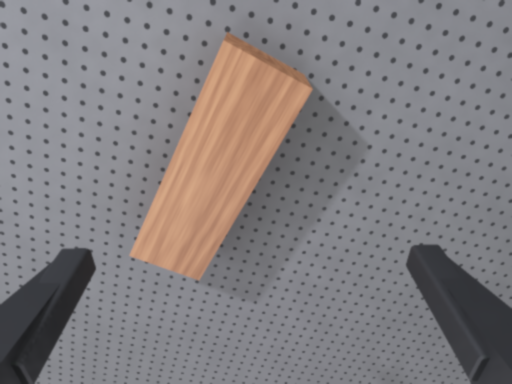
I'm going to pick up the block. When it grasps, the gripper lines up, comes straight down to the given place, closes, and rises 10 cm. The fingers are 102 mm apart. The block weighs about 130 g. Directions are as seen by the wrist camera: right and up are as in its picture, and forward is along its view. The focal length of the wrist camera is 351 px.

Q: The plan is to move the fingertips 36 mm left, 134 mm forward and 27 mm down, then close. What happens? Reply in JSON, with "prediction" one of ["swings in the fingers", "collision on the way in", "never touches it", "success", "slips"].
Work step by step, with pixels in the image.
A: Open fingertips: (131, 261) and (275, 259)
Their height above the table: 12 mm
Way in: clear.
The fingers overlap it by 20 mm from their tips.
They meet a corner or a slope.
That's too steep for friction to hold.
Answer: {"prediction": "slips"}
